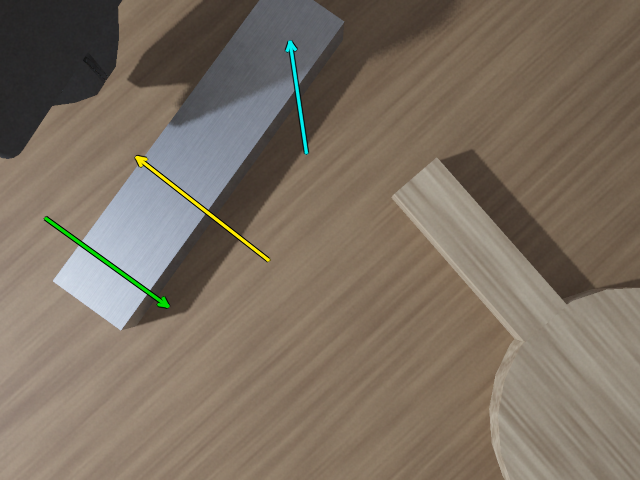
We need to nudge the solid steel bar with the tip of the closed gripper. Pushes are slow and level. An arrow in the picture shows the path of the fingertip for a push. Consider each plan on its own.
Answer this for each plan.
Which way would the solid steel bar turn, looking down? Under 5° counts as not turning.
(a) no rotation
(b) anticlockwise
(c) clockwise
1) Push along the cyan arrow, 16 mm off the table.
b
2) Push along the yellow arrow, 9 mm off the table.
c
